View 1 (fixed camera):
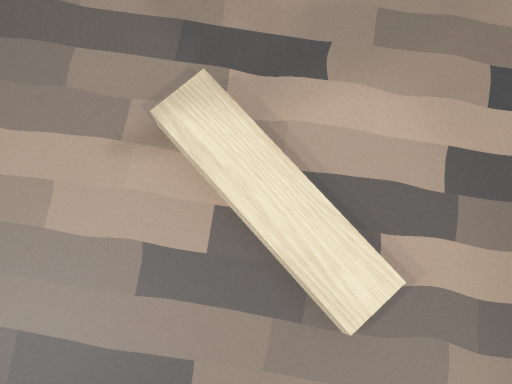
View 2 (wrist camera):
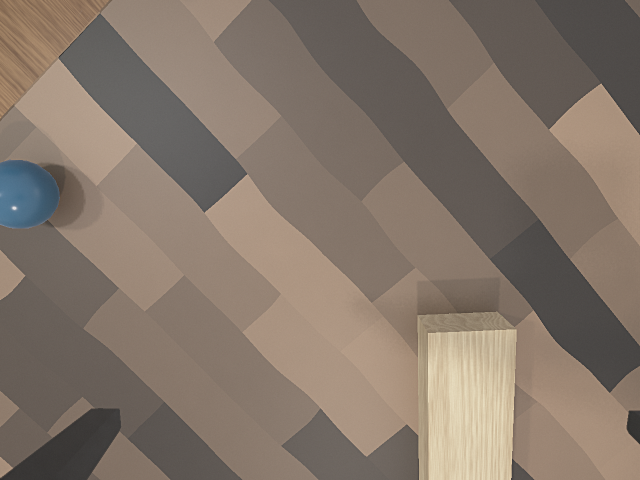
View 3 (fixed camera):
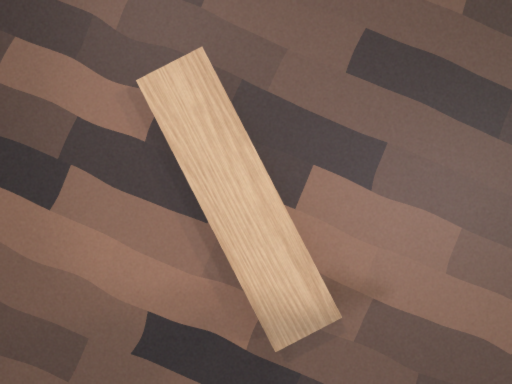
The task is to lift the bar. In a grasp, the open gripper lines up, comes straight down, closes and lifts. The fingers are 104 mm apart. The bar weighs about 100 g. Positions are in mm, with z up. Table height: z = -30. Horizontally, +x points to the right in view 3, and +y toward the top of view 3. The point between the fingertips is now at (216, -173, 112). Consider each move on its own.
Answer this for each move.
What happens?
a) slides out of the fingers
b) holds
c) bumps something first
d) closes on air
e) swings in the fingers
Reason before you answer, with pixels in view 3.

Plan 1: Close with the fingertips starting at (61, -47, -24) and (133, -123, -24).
Open fingertips: (162, 120) and (278, 243)
Their height above the table: 6 mm
Way in: a finger hits the bar at (288, 250).
Answer: c

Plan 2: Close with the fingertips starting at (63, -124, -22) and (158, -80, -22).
Open fingertips: (163, 245) and (319, 174)
Their height above the table: 8 mm
Way in: clear.
The fingers overlap it by 16 mm from their tips.
Width at the pads: 42 mm
Once gripped, the pads press on it head-on.
Weight: about 100 g
Center of mass: (239, 198), 7 mm horizontally from the middle of where it's gripped
The pads can hold that.
Answer: b

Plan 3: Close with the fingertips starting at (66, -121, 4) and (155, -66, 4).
Open fingertips: (156, 246) and (322, 144)
Their height above the table: 34 mm
Way in: clear.
Between the pads: nothing. They close 9 mm short of it.
Answer: d

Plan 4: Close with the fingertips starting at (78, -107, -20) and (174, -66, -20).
Open fingertips: (188, 218) and (347, 149)
Their height above the table: 10 mm
Way in: clear.
The fingers overlap it by 14 mm from their tips.
Width at the pads: 41 mm
Once gripped, the pads press on it head-on.
Weight: about 100 g
Center of mass: (239, 198), 1 mm horizontally from the middle of where it's gripped
The pads can hold that.
Answer: b

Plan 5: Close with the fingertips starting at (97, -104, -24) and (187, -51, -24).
Open fingertips: (219, 213) and (366, 127)
Their height above the table: 6 mm
Way in: a finger hits the bar at (212, 221).
Answer: c

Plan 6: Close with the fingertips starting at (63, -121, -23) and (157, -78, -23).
Open fingertips: (163, 240) and (318, 169)
Their height above the table: 7 mm
Way in: clear.
The fingers overlap it by 17 mm from their tips.
Width at the pads: 41 mm
Once gripped, the pads press on it head-on.
Weight: about 100 g
Center of mass: (239, 198), 4 mm horizontally from the middle of where it's gripped
The pads can hold that.
Answer: b

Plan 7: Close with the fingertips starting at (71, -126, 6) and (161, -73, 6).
Open fingertips: (165, 257) and (335, 157)
Their height above the table: 36 mm
Way in: clear.
Between the pads: nothing. They close 12 mm short of it.
Answer: d

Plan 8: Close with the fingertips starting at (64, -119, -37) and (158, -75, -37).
Open fingertips: (170, 234) and (316, 168)
Their height above the table: -7 mm
Way in: a finger hits the table at (169, 238).
Answer: c
